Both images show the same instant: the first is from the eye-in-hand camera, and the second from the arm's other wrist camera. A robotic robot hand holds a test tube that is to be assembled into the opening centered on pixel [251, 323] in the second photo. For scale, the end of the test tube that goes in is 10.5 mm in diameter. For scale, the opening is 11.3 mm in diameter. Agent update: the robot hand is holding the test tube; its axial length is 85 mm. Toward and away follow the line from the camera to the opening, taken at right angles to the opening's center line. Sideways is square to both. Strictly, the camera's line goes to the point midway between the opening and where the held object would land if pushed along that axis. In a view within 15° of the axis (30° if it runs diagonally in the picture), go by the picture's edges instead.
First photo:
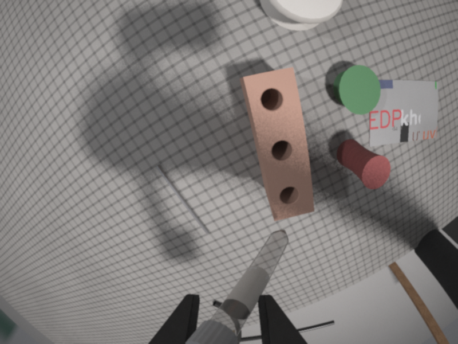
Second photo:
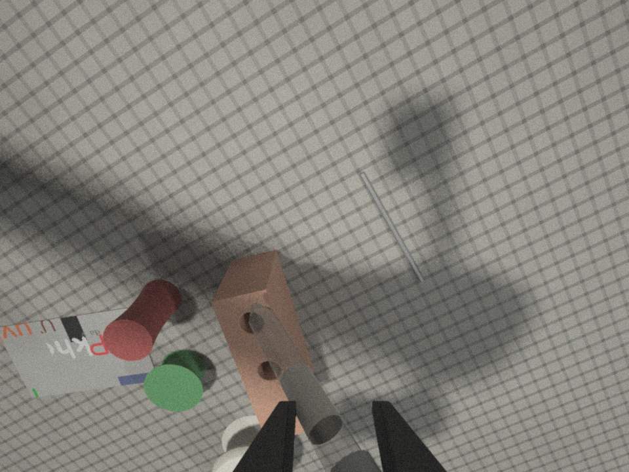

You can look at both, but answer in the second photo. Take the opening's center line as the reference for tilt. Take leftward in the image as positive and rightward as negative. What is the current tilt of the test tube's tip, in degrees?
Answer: 27°
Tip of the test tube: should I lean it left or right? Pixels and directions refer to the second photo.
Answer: Right.
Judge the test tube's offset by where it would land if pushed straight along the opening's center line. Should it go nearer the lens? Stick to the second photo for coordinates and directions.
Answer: No
